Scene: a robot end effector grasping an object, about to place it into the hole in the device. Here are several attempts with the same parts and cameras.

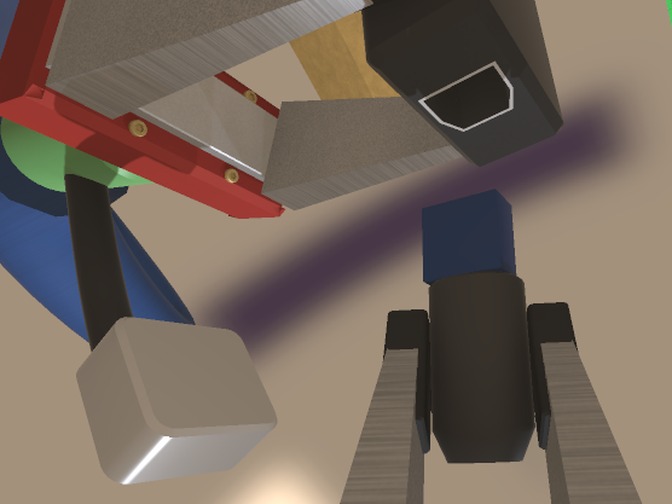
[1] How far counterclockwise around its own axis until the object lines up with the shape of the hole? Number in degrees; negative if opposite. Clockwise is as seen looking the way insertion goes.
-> 2
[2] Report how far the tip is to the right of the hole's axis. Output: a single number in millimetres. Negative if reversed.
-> -3.9
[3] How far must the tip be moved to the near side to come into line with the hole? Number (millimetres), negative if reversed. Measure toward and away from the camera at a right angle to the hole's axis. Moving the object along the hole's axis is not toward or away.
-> 2.5
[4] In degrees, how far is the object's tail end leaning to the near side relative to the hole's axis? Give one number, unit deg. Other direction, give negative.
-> -3
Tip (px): (472, 211)

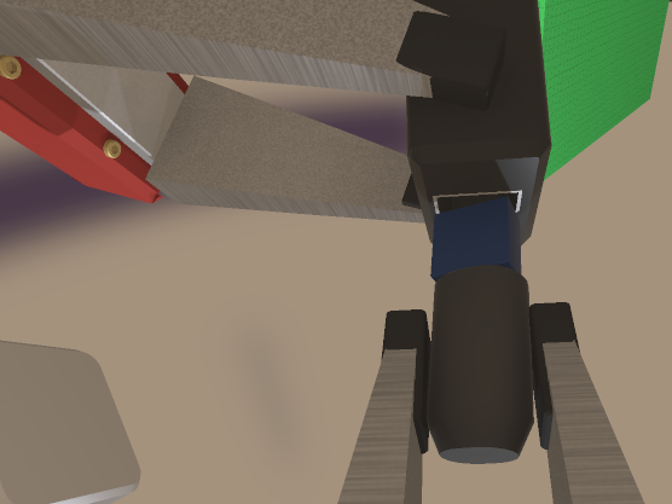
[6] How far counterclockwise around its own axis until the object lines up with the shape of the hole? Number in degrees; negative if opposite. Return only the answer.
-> -20
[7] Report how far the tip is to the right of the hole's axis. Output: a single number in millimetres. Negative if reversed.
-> 0.7
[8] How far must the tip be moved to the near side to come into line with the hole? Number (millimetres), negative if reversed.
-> 1.7
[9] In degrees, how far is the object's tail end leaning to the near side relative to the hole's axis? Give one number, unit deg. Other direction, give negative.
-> 15
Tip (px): (481, 223)

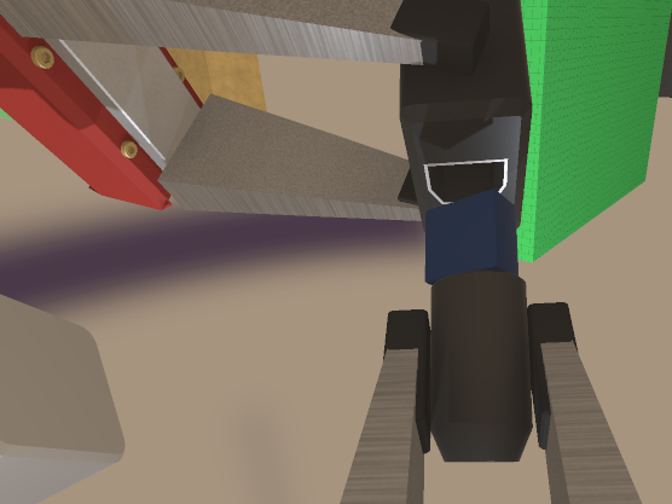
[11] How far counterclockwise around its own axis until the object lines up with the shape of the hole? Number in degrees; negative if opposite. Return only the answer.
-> -30
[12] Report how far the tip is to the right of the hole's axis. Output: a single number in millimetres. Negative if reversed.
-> 1.8
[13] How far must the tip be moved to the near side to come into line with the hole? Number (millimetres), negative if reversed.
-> -6.3
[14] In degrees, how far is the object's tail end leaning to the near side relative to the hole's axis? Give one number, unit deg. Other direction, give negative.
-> -6
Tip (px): (476, 212)

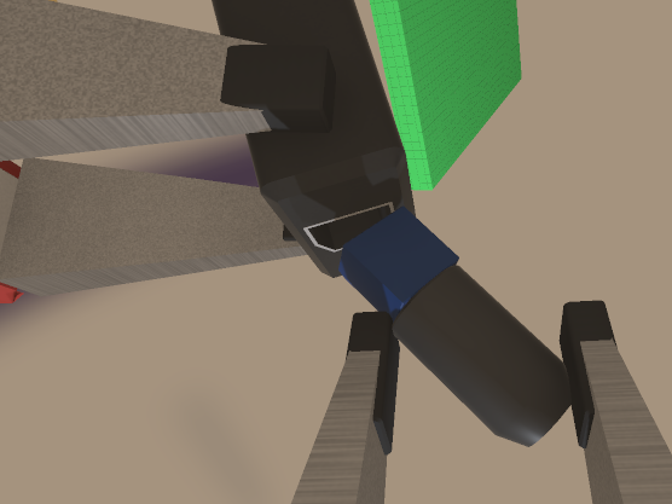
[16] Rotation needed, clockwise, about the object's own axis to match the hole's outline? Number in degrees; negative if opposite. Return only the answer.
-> -23
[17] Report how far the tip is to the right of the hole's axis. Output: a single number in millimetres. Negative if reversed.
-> 1.8
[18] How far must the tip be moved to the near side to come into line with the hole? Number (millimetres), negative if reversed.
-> -2.8
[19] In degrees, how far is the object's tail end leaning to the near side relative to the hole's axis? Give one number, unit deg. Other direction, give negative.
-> 0
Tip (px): (368, 244)

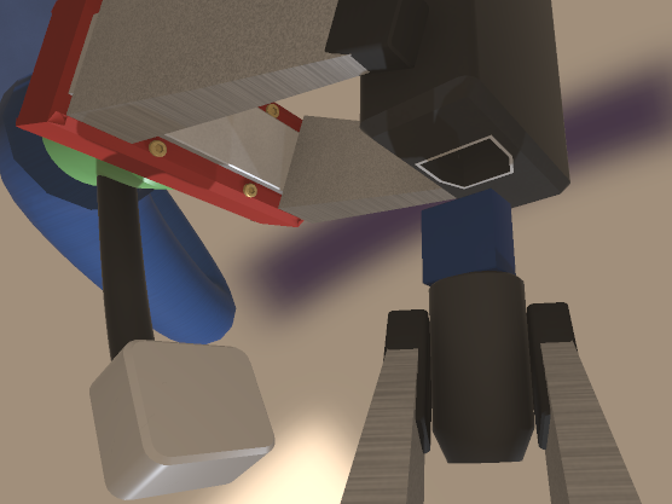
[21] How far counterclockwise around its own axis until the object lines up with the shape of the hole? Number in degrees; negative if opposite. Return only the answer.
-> 0
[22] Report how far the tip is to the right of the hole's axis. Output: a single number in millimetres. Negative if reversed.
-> -0.2
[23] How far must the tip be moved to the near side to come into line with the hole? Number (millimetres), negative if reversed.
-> 0.0
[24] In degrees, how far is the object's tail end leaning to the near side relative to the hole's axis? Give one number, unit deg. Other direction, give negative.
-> 0
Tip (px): (472, 211)

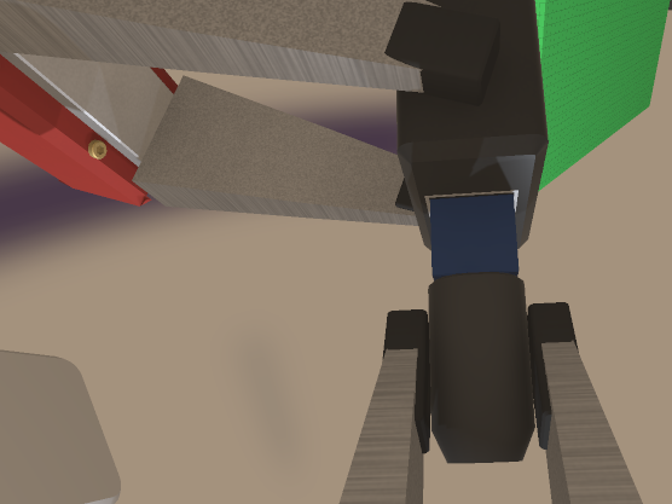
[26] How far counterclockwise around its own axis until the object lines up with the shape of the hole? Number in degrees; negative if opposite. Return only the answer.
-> 0
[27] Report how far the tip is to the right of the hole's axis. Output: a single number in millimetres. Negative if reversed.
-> 0.0
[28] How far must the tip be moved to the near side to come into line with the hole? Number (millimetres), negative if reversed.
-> 0.0
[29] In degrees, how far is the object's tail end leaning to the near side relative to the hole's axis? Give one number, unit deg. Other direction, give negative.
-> 0
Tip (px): (472, 211)

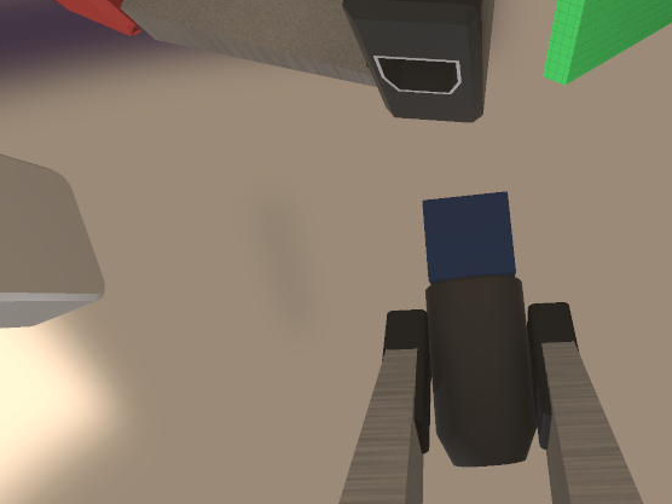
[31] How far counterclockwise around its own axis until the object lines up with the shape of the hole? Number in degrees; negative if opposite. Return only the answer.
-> 0
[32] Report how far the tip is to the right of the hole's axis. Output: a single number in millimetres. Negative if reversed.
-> 12.8
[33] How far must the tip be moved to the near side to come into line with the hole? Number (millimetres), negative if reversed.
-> -9.7
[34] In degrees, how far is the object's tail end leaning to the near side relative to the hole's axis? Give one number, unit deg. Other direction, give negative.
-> 7
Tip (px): (465, 207)

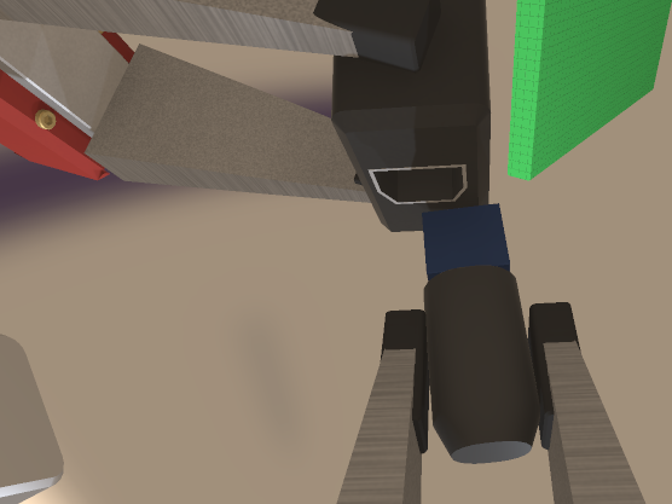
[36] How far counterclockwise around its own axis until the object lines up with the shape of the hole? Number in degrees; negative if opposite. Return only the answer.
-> 0
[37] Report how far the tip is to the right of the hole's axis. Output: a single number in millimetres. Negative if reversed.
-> 8.6
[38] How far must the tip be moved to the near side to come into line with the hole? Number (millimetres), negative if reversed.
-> 13.0
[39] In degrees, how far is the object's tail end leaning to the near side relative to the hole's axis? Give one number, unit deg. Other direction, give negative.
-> 19
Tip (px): (462, 228)
